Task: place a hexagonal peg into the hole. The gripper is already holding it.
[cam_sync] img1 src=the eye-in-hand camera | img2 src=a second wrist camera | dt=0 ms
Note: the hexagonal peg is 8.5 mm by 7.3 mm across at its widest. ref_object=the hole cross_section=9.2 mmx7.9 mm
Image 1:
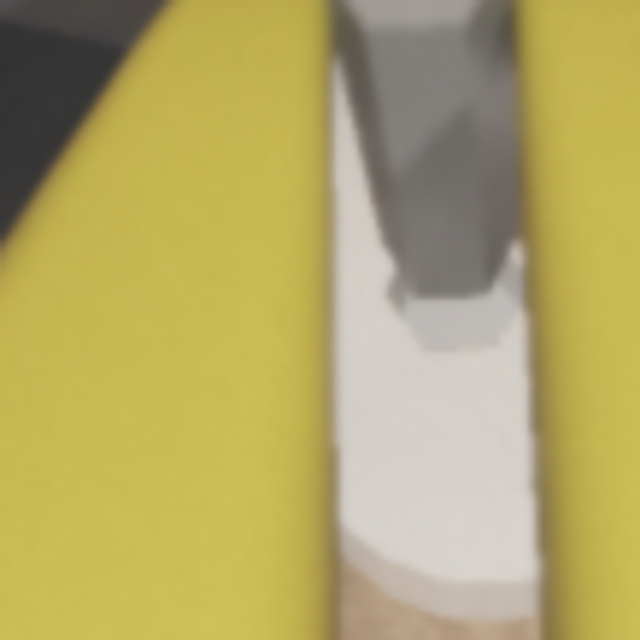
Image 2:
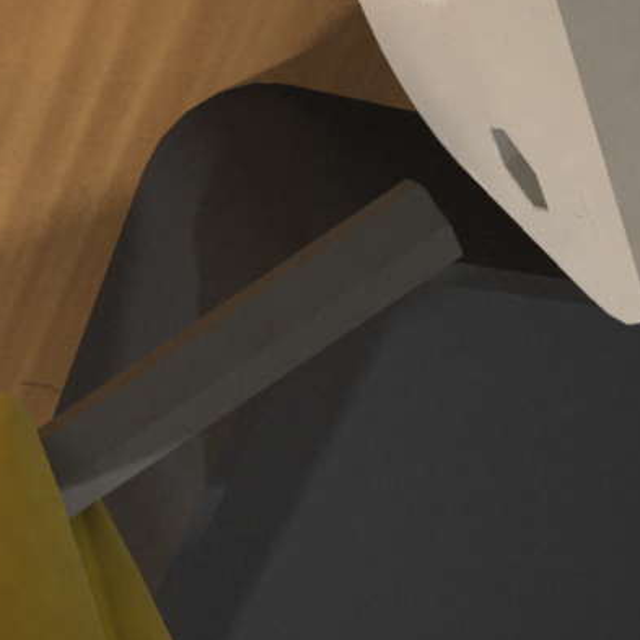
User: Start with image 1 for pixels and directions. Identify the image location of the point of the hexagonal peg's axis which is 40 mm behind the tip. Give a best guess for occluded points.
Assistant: (424, 38)
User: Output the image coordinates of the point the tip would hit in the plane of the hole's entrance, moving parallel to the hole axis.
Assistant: (451, 270)
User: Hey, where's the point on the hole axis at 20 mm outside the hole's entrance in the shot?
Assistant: (454, 200)
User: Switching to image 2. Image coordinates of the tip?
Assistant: (436, 215)
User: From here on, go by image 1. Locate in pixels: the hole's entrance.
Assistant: (457, 285)
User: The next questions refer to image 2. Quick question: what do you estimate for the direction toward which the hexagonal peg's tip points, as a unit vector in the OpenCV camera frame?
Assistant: [0.83, -0.56, -0.10]
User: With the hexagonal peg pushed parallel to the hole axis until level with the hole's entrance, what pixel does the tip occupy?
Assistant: (513, 166)
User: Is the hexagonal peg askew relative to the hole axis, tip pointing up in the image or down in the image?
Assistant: up
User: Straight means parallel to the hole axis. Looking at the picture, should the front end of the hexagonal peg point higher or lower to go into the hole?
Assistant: lower
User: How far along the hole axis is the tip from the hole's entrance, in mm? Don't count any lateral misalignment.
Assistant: 7.7 mm
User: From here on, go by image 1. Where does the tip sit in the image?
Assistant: (450, 240)
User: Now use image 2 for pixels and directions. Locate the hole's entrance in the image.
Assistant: (517, 169)
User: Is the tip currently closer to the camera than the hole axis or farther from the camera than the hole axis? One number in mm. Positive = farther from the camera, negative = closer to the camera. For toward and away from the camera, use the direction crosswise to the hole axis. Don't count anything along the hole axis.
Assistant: 0.9
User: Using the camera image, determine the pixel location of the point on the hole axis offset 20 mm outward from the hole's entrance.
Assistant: (318, 296)
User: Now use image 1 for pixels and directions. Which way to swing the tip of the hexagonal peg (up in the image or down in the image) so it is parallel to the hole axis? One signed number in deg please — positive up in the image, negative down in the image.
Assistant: -1
